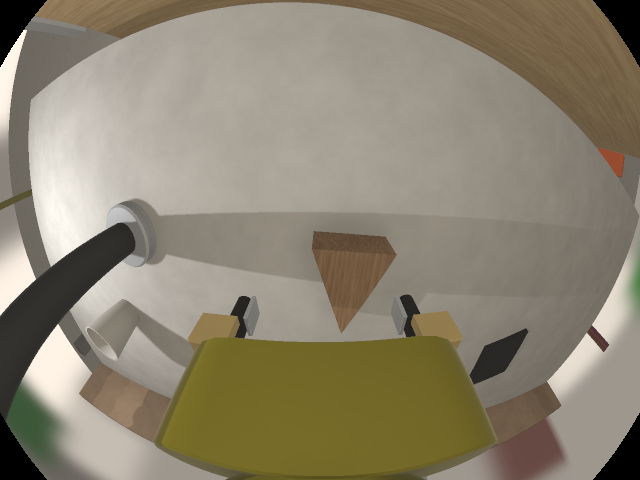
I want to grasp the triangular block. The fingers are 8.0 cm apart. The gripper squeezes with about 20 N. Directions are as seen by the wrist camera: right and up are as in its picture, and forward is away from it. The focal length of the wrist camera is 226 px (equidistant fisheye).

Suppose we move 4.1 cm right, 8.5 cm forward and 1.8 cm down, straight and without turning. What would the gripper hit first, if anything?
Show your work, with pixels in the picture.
Path of the gripper's tip: [325, 306] to [365, 298]
Height above the table: 11.5 cm to 4.4 cm
Nothing is in the way.
Answer: Nothing

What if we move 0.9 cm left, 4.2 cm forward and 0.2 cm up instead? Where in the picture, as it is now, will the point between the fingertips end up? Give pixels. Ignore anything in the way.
[311, 288]

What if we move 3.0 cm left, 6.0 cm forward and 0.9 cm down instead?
[287, 295]

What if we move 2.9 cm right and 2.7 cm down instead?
[371, 346]

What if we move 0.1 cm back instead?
[325, 306]

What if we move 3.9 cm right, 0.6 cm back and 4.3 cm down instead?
[387, 370]

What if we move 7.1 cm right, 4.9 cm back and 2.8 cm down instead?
[472, 376]

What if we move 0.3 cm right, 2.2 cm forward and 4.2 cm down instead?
[328, 351]
